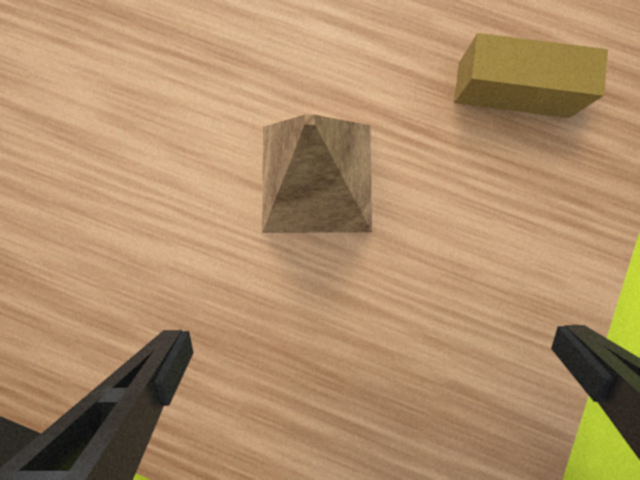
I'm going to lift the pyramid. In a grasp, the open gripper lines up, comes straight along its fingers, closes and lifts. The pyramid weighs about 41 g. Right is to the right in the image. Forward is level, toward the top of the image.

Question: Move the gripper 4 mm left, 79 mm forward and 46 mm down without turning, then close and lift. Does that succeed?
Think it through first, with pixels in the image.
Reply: Open fingertips: [231, 111] and [458, 105]
Their height above the table: 39 mm
Way in: clear.
The fingers overlap it by 35 mm from their tips.
They meet a corner or a slope.
That's too steep for friction to hold.
Answer: No
